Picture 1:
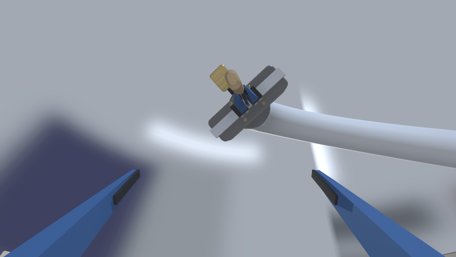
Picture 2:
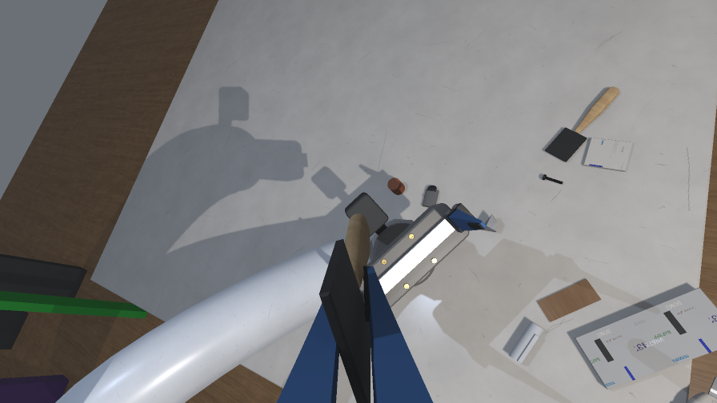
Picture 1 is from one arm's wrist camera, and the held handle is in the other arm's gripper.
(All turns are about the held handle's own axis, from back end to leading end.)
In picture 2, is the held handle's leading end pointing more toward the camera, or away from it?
Away

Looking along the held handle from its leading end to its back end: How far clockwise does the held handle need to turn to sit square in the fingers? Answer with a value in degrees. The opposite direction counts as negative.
-17

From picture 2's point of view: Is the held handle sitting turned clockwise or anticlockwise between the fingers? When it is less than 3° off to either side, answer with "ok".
Anticlockwise

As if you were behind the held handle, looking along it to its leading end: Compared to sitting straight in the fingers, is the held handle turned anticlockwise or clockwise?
Anticlockwise
